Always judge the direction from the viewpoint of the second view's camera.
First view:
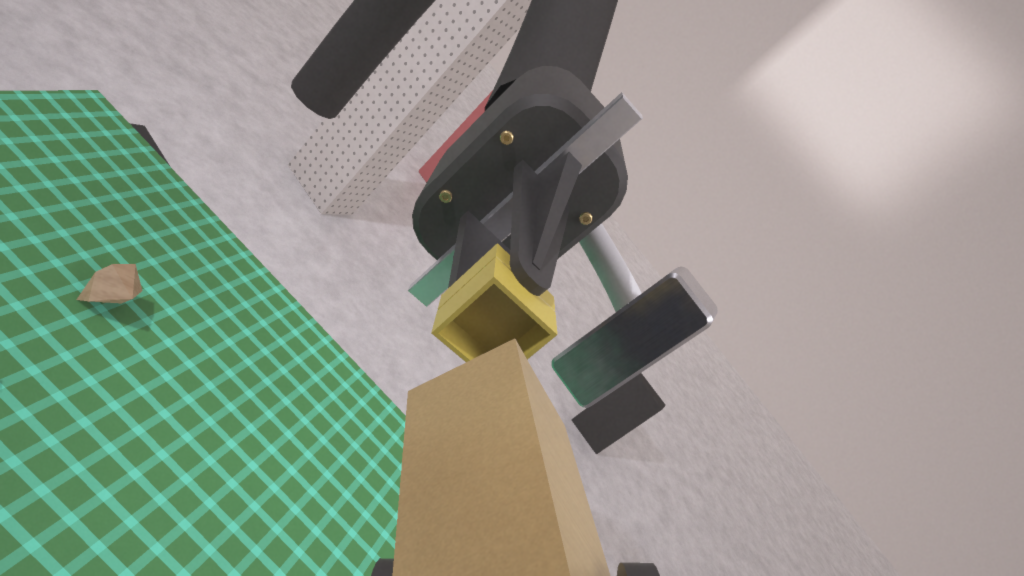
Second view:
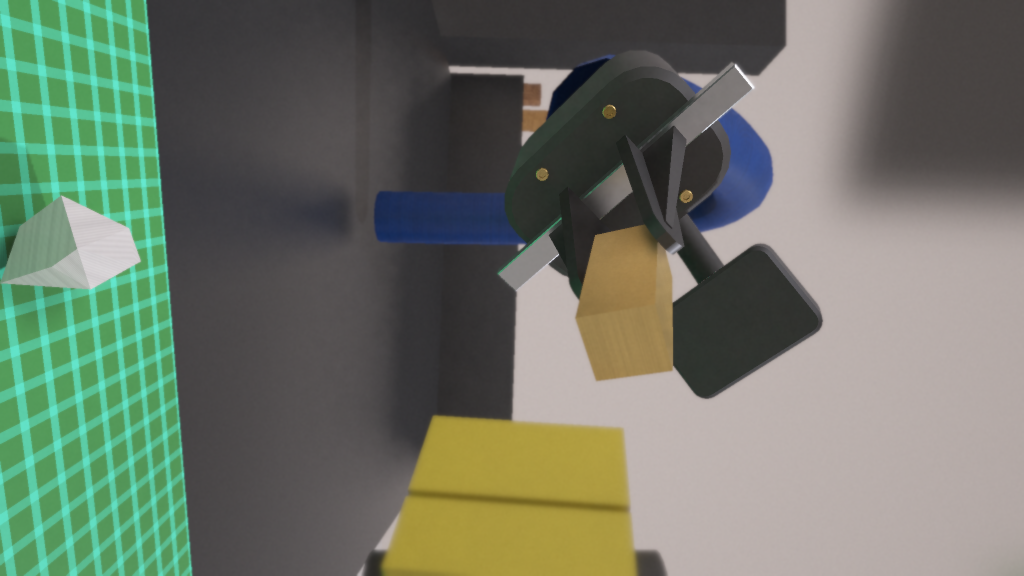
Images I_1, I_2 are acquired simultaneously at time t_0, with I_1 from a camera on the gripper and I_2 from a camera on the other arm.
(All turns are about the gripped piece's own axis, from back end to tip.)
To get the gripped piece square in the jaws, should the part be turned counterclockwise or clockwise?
Counterclockwise
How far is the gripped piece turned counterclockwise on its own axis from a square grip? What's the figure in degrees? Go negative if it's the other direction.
-27
